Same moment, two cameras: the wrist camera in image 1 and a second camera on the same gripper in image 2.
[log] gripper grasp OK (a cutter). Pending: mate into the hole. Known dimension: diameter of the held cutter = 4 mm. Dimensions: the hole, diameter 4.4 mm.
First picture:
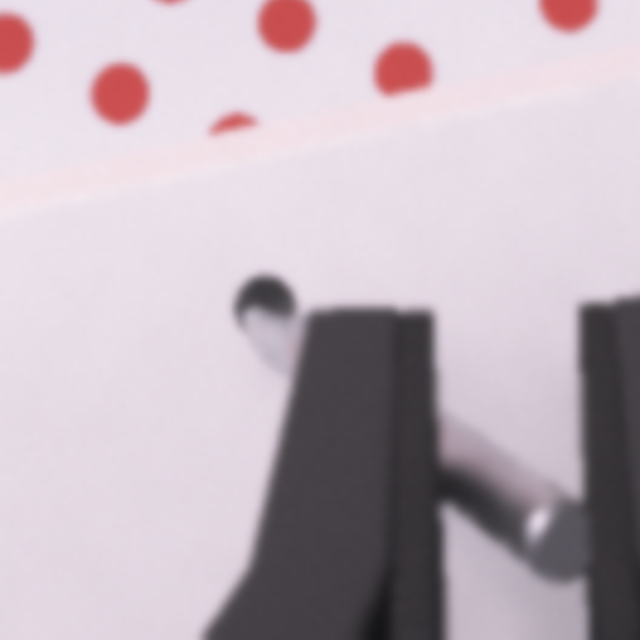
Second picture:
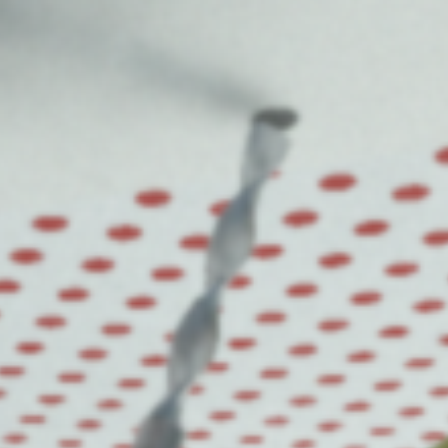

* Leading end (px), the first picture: (268, 326)
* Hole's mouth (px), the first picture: (265, 307)
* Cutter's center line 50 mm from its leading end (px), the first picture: (552, 533)
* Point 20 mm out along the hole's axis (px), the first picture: (232, 384)
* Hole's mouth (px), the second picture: (275, 120)
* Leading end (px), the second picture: (272, 132)
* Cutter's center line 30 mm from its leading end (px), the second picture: (159, 439)
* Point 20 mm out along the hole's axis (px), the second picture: (292, 327)
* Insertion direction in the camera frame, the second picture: [-0.02, -0.92, 0.39]
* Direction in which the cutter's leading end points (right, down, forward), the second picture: [0.35, -0.88, 0.32]
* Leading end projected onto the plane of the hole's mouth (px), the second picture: (271, 115)
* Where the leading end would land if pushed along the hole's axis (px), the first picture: (270, 320)
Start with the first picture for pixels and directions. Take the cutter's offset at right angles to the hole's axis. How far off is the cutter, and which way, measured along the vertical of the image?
0.9 mm toward the bottom
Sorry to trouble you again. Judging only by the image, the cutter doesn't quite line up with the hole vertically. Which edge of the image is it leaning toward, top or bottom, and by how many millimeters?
Bottom, 0.9 mm
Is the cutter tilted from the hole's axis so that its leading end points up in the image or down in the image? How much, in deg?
Down, 1°
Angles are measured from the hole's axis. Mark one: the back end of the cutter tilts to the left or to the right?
right
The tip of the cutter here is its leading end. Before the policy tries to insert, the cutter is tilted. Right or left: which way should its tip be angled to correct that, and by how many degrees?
Right, 22 degrees
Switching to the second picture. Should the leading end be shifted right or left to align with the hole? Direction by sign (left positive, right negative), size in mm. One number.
-0.3
